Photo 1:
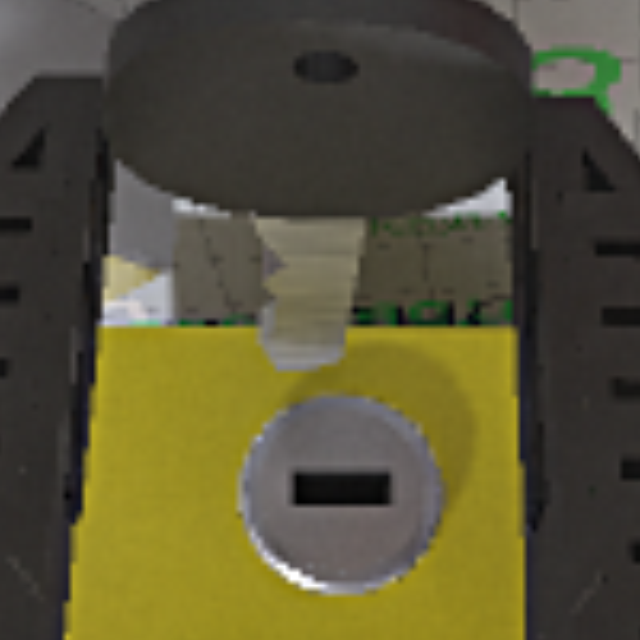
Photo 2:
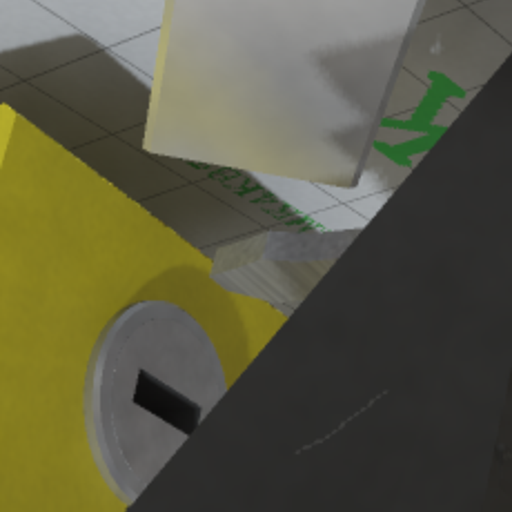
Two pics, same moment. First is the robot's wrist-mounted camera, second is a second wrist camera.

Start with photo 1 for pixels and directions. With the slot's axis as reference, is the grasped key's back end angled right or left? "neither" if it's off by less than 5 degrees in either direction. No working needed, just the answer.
neither
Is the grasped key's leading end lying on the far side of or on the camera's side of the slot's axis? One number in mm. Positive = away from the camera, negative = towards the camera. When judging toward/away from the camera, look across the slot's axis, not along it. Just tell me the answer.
8.4
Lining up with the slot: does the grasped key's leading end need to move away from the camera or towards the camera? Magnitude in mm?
Towards, 8.4 mm
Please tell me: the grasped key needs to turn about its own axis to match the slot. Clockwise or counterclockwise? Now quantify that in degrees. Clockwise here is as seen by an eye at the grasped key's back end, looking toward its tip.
Counterclockwise, 2 degrees
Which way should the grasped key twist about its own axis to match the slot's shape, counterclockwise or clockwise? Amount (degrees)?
Counterclockwise, 2 degrees
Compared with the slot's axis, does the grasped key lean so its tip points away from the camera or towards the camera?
Away
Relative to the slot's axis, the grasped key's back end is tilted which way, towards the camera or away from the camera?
Towards
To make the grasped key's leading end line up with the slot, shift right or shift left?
Right
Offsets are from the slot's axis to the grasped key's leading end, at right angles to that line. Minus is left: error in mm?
-5.7 mm
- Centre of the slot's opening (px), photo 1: [342, 487]
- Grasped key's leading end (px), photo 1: [291, 355]
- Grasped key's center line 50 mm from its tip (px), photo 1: [323, 69]
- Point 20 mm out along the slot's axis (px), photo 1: [358, 393]
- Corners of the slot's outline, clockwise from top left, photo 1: [291, 471], [392, 470], [393, 504], [292, 505]
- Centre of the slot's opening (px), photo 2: [167, 404]
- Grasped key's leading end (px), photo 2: [221, 269]
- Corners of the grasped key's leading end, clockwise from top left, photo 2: [217, 248], [234, 262], [226, 290], [209, 276]
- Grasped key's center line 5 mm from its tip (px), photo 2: [272, 263]
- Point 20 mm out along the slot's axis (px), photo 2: [379, 371]
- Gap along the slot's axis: 6.4 mm
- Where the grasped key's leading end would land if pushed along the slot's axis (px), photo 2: [156, 281]
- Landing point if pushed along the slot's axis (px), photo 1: [288, 386]
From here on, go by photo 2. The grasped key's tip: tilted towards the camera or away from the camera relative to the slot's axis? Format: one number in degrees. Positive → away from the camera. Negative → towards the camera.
2
